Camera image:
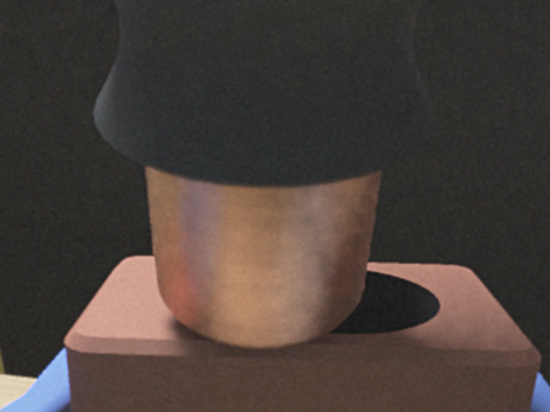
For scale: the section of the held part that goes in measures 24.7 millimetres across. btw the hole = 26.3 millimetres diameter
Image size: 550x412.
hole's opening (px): (338, 296)
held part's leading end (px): (260, 283)
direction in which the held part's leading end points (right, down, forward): [-0.01, 0.73, 0.68]
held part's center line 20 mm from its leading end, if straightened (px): (265, 108)
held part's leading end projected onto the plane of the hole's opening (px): (259, 313)
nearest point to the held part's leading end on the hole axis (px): (340, 268)
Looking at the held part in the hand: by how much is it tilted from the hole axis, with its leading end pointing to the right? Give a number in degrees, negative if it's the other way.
-0.9
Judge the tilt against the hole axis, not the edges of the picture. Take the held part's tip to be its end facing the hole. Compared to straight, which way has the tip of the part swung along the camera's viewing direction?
Away from the camera
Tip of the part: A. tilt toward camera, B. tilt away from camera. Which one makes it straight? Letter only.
A
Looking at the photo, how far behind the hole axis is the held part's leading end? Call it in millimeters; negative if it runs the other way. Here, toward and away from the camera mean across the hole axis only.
-7.7
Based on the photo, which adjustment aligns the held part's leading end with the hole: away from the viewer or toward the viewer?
away
